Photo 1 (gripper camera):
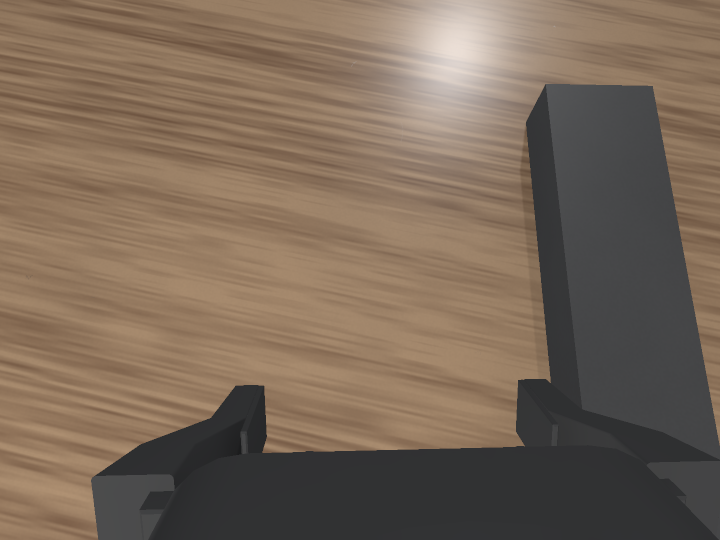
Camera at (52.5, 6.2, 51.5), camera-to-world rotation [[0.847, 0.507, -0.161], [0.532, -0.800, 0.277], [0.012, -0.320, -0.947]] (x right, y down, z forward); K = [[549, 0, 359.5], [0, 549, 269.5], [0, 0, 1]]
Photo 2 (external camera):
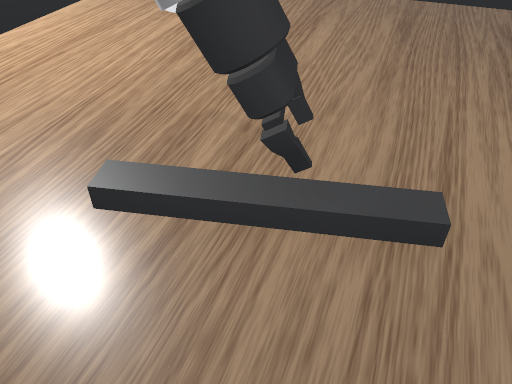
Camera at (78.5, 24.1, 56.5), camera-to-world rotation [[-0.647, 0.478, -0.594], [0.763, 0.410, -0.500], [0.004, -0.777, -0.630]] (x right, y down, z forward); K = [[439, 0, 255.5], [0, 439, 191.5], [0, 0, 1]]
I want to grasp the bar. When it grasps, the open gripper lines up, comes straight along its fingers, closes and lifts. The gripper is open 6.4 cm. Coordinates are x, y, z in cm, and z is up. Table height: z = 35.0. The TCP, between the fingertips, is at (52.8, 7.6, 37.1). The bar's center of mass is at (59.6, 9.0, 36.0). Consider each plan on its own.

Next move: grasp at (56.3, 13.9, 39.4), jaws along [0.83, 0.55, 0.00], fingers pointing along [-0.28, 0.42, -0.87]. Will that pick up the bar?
No

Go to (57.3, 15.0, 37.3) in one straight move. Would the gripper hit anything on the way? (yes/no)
yes

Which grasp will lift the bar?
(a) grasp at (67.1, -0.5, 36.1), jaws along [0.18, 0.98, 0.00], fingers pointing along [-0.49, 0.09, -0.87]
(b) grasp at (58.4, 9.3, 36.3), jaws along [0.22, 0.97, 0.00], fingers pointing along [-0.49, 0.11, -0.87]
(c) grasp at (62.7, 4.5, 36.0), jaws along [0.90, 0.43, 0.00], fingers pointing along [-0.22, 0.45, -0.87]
(c)
